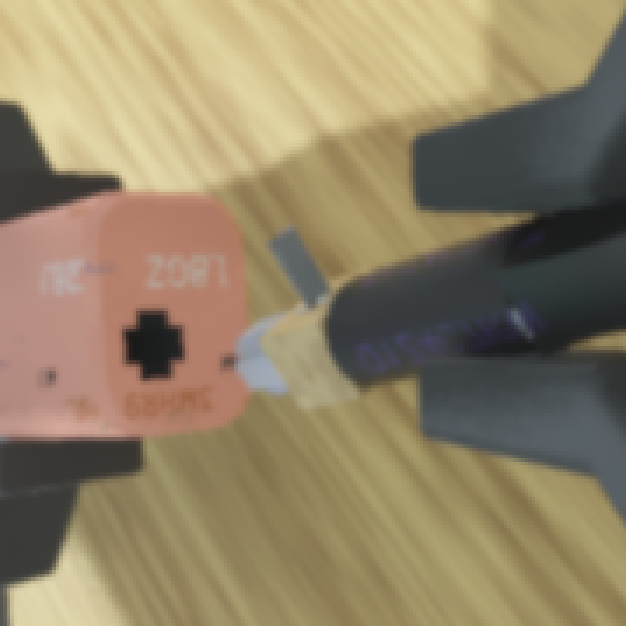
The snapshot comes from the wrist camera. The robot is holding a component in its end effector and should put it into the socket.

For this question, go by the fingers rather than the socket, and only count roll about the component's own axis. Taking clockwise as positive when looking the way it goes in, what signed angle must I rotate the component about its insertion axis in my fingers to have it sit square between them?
30.0°

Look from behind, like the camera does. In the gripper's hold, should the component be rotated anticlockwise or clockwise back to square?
It should be rotated clockwise by 30.0 degrees.

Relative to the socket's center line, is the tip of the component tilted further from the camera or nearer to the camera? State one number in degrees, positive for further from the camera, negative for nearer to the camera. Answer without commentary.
1.2

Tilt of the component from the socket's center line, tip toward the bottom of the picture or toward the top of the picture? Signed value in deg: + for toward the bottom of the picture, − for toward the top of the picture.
6.2

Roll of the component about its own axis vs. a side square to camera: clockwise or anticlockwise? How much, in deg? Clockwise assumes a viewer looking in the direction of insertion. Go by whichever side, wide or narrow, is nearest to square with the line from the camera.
anticlockwise, 21.2°

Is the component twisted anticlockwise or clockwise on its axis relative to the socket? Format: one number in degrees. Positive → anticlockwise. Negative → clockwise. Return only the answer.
29.8

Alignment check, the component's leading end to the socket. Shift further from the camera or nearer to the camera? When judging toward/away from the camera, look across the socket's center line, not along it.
nearer

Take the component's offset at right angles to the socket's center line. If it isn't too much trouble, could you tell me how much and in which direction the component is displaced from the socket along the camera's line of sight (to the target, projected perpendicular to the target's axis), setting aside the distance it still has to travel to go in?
1 mm away from the camera
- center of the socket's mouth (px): (154, 344)
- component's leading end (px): (251, 362)
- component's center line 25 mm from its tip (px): (389, 324)
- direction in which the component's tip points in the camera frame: [-0.66, 0.19, 0.72]
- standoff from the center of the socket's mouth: 19 mm
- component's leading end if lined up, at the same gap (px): (243, 334)
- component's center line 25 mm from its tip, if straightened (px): (396, 349)
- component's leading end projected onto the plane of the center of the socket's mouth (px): (162, 369)
